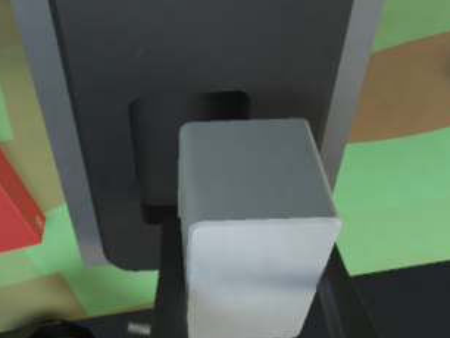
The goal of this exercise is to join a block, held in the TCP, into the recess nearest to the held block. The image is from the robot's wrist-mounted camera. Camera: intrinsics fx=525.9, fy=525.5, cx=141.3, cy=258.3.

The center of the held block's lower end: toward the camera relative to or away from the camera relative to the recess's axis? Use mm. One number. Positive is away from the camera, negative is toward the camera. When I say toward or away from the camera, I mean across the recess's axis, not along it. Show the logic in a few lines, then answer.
Leading end at (234, 190), recess at (190, 166)
Gap along the axis ≈ 14.8 mm
Pushed straight in, it lands at (228, 150)
Its miss has a component of 10.4 px toward the camera
Scale that way ≈ 3.04 px/mm
Offset = 10.4 / 3.04 = 3.4 mm
So: -3.4

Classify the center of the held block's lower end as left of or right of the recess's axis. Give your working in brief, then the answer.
Leading end at (234, 190), recess at (190, 166)
Gap along the axis ≈ 14.8 mm
Pushed straight in, it lands at (228, 150)
Its miss has a component of 39.9 px right
Scale that way ≈ 3.96 px/mm
Offset = 39.9 / 3.96 = 10.1 mm
So: right

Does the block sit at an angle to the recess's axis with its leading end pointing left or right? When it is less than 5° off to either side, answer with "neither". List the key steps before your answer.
Leading end at (234, 190)
20 mm back along its center line: (246, 257)
If it were straight, that would be at (244, 256)
The difference has a component of 1.3 px right
At about 4.86 px/mm, that's 1.3 / 4.86 = 0.3 mm
Its tail end leans asin(0.3 / 20) = 1° that way, so its leading end points left
So: neither

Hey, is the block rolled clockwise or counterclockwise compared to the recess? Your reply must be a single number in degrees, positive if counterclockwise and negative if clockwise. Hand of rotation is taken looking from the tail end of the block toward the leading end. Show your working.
Across its leading end, its midline runs from (180, 192) to (288, 188)
Matched to the recess, that would run from (180, 194) to (288, 186)
So it's rolled about 3° clockwise
So: -3

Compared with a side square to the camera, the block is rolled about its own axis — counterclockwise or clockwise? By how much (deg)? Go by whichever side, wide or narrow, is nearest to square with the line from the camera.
clockwise, 13°

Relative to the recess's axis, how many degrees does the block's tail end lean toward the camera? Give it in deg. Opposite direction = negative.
-1

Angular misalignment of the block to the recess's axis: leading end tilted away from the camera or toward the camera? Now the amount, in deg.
toward, 1°
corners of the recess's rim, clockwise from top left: (126, 98), (251, 89), (240, 220), (142, 225)
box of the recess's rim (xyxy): [126, 89, 251, 225]
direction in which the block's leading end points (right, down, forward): [-0.01, -0.78, 0.62]
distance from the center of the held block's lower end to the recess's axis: 10.6 mm
